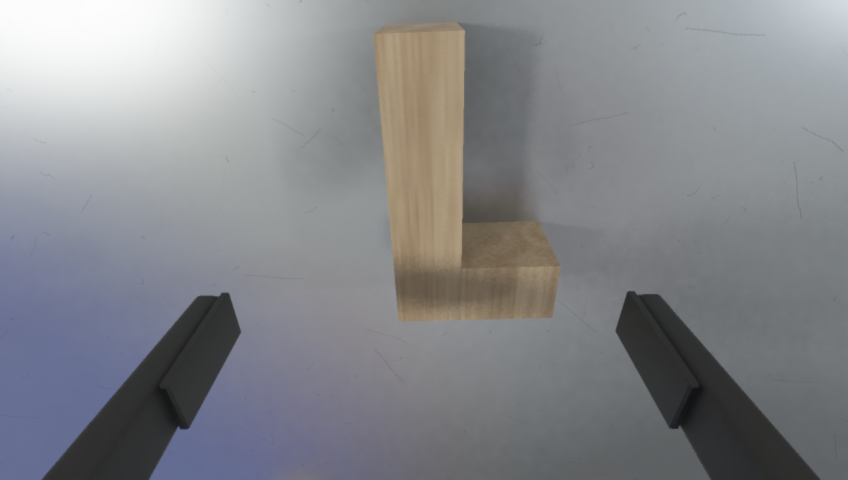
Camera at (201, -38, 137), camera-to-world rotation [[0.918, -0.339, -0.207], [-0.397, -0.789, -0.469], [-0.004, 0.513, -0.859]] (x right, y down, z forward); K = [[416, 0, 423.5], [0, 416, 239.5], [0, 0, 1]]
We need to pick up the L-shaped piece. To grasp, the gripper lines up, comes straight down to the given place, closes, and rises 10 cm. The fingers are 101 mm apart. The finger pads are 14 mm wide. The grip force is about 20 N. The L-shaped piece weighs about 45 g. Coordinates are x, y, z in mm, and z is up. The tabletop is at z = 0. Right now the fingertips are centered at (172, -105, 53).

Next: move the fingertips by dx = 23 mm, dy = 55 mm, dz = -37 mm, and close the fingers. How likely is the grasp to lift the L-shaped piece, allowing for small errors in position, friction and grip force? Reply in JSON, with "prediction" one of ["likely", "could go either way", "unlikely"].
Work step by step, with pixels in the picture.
Open fingertips: (238, 49) and (616, 46)
Their height above the table: 15 mm
Way in: clear.
The fingers overlap it by 14 mm from their tips.
Width at the pads: 20 mm
Once gripped, the pads press on it head-on.
Weight: about 45 g
Center of mass: (446, 207), 49 mm horizontally from the middle of where it's gripped
The pads can hold that.
Answer: {"prediction": "likely"}
